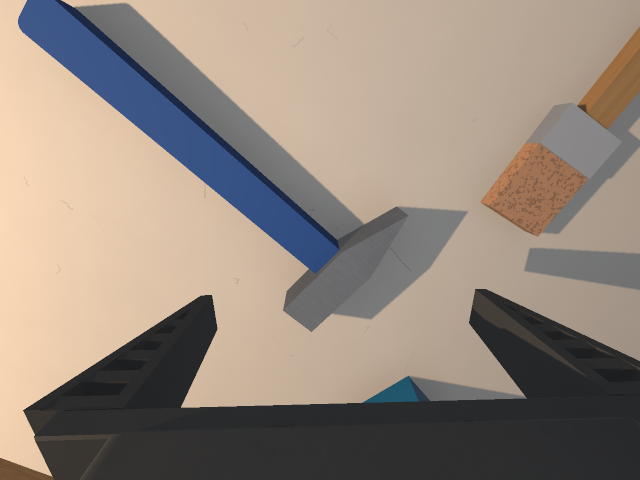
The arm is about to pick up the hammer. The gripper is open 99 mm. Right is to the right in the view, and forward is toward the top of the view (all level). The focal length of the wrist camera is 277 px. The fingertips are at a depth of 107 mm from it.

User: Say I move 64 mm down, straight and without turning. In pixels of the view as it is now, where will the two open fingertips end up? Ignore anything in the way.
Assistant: (251, 251) and (415, 248)

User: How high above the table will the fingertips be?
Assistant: 34 mm

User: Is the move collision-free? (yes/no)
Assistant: yes

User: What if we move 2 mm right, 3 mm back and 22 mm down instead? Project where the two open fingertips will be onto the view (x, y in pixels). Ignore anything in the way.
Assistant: (236, 291) and (450, 286)

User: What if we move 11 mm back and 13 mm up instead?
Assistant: (206, 359) and (486, 352)
